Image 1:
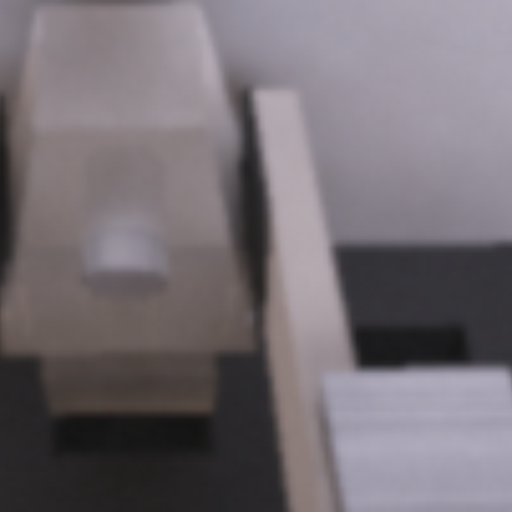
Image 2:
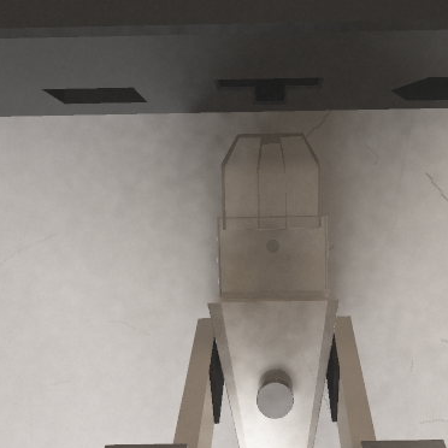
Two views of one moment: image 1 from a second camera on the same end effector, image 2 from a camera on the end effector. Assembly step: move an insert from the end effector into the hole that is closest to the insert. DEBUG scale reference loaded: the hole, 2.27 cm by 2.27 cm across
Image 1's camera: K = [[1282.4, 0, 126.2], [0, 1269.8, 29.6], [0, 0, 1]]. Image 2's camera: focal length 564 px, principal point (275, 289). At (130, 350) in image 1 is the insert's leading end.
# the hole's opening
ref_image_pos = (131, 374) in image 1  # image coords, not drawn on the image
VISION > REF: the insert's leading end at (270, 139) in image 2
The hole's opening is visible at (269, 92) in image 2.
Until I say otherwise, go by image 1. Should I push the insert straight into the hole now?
Yes. It's lined up and straight, so slide it straight in.
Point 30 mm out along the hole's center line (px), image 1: (129, 304)
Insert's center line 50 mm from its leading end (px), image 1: (125, 207)
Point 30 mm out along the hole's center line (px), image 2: (271, 218)
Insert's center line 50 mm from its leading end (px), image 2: (274, 342)
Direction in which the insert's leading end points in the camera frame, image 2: [-0.02, -1.00, -0.09]
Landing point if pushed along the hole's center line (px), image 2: (269, 92)
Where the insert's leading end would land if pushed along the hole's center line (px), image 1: (131, 373)
